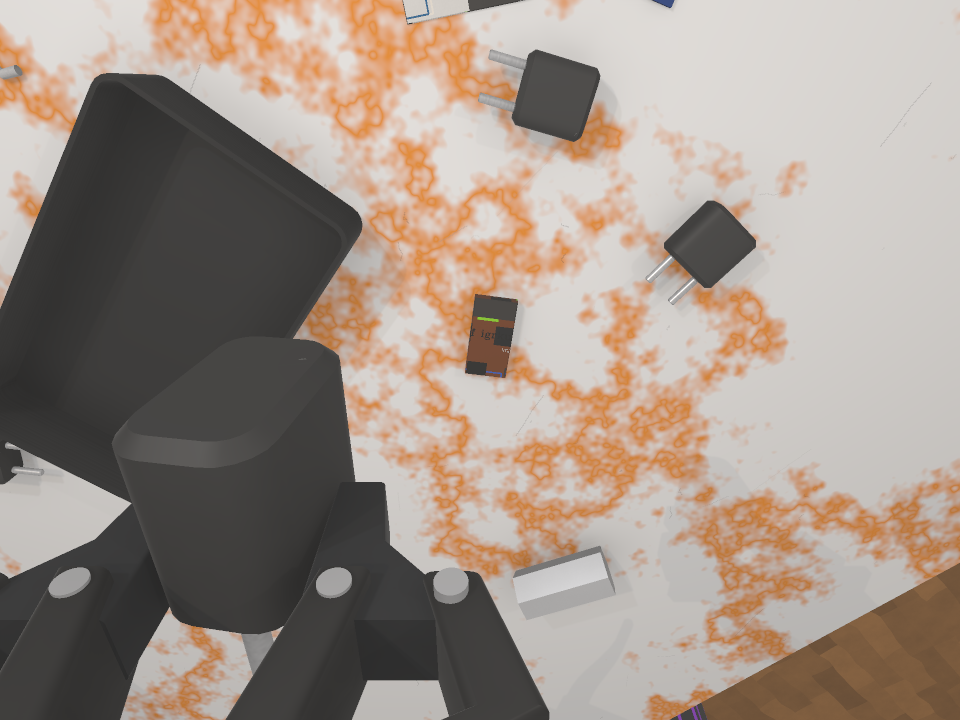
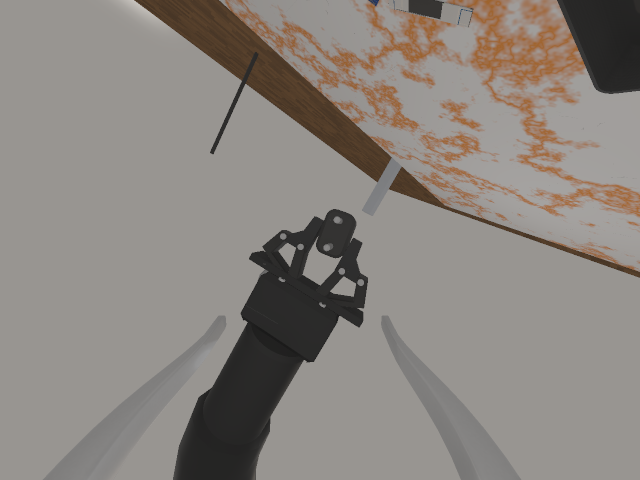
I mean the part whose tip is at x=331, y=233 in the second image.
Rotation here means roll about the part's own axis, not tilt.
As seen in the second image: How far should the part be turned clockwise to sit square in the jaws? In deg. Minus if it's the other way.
+9
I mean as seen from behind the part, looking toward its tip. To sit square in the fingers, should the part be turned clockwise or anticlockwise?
anticlockwise
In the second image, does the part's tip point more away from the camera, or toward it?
toward
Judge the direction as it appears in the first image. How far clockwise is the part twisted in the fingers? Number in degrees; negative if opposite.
+9
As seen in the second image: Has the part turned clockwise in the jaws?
no
